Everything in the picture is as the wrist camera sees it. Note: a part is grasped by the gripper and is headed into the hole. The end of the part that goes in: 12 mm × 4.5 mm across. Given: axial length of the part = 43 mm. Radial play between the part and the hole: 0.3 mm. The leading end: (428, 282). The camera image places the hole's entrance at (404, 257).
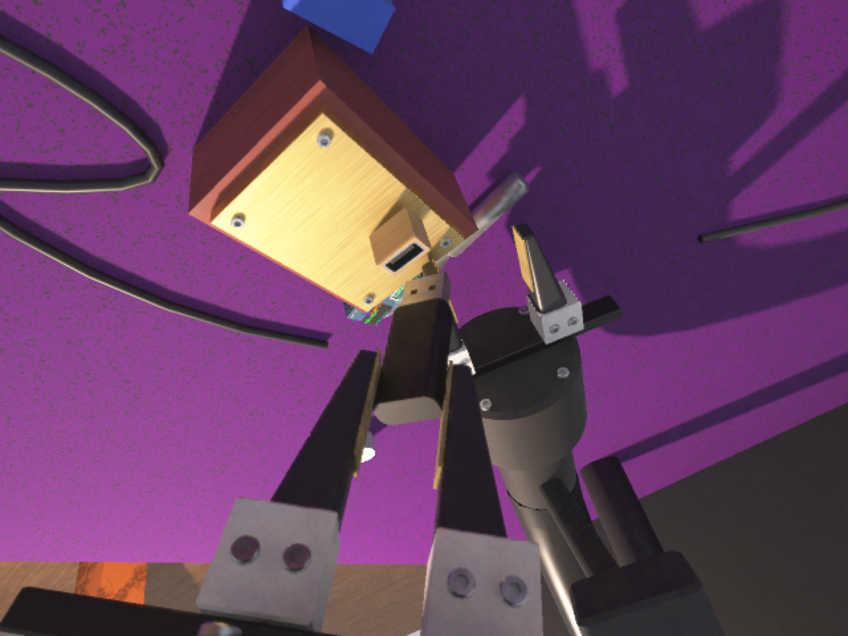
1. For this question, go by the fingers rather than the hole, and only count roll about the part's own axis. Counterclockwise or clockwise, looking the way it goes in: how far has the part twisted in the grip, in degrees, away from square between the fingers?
counterclockwise, 27.9 degrees
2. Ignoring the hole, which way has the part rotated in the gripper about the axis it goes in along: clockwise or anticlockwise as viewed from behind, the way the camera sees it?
anticlockwise
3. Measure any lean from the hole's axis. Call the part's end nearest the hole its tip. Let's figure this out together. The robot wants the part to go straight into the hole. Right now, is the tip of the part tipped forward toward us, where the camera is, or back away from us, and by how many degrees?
Back away from us, 10.8 degrees.
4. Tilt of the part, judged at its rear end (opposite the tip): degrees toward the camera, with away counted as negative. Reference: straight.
10.8°
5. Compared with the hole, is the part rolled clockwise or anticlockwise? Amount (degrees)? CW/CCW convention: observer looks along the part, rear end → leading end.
clockwise, 16.1 degrees
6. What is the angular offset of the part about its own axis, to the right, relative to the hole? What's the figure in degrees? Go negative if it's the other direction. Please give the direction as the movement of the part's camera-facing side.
16.1
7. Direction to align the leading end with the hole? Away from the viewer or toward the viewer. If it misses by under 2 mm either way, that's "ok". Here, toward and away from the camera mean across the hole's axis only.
away
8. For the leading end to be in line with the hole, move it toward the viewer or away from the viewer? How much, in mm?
away, 11 mm
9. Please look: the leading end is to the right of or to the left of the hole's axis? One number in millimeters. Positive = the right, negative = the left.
5
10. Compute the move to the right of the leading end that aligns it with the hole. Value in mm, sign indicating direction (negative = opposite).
-5
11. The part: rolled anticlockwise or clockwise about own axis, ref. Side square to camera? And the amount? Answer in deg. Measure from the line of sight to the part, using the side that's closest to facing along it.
anticlockwise, 29.4 degrees
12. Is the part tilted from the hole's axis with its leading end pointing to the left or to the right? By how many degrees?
right, 18.0 degrees
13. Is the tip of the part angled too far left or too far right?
Too far right
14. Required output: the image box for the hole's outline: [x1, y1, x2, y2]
[384, 242, 424, 272]
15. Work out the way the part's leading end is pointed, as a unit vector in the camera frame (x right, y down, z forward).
[0.11, -0.70, 0.70]
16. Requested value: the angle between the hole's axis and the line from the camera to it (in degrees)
45.6 degrees
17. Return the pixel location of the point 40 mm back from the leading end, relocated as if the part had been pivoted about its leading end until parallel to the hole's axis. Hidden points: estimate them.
(469, 408)
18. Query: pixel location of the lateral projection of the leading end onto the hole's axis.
(420, 310)
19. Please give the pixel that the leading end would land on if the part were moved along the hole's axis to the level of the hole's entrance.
(411, 228)
